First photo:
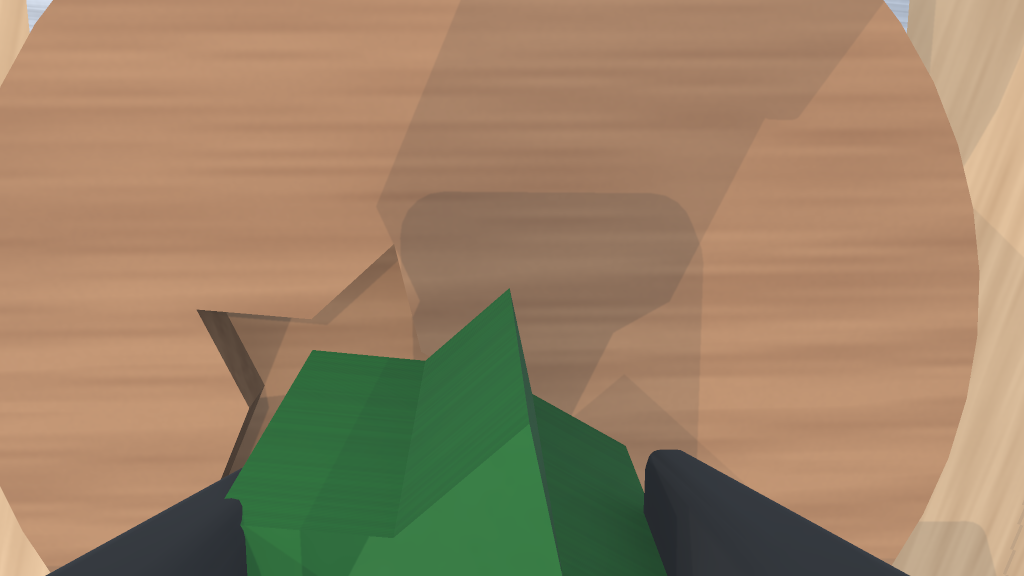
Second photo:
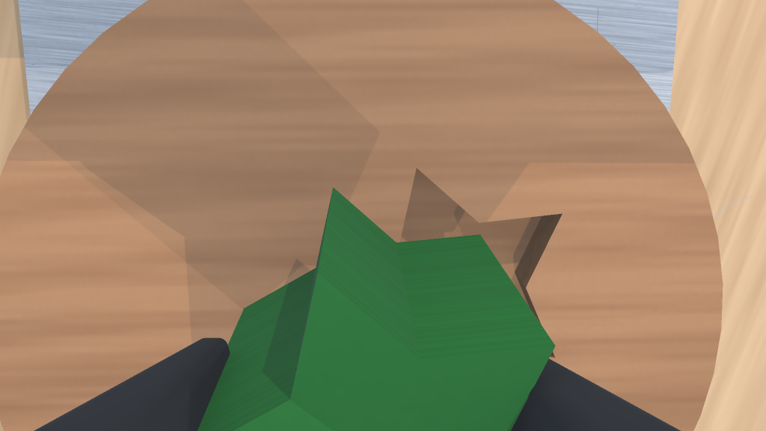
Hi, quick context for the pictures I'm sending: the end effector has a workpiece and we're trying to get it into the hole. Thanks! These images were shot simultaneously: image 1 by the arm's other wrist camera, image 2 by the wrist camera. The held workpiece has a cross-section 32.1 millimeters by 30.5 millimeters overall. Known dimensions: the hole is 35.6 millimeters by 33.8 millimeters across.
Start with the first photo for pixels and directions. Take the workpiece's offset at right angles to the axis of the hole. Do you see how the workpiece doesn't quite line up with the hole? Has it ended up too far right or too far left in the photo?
It's ended up too far right.

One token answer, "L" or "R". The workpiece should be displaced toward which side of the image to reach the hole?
L
